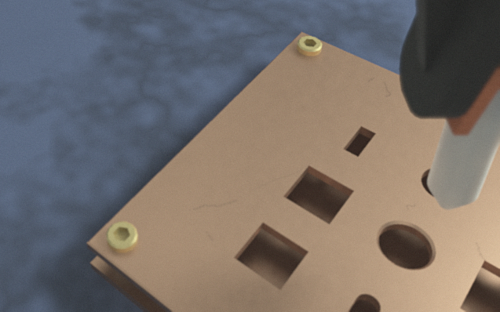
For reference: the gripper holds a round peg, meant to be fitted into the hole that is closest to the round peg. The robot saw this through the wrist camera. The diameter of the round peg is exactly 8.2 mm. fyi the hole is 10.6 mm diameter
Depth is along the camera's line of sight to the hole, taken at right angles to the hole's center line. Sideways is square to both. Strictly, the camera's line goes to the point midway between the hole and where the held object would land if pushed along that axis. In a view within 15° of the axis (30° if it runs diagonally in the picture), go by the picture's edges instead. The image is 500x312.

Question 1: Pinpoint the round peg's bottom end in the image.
(446, 203)
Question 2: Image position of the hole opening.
(405, 244)
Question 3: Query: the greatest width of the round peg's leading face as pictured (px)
18 px
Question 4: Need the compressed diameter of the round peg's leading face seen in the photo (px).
12 px
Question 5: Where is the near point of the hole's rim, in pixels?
(395, 262)
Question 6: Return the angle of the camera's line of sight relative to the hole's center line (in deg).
36 degrees
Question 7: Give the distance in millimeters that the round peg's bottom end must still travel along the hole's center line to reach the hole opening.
21.4 mm
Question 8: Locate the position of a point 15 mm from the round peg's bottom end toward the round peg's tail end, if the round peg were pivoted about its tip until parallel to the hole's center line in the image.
(475, 150)
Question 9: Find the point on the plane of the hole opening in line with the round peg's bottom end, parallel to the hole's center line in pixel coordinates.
(413, 263)
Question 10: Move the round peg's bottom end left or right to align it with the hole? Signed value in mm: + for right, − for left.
-2.9
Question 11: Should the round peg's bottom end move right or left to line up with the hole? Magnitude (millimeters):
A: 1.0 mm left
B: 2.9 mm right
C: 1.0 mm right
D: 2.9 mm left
D
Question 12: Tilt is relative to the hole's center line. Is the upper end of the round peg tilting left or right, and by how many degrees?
Left, 5 degrees
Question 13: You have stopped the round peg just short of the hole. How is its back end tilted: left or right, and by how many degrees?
Left, 5°
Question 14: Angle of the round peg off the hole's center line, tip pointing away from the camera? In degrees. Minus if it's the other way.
0
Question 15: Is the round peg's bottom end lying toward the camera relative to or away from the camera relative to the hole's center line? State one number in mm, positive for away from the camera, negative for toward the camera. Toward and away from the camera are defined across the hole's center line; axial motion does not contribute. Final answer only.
-3.3
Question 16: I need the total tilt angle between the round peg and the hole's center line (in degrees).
5 degrees
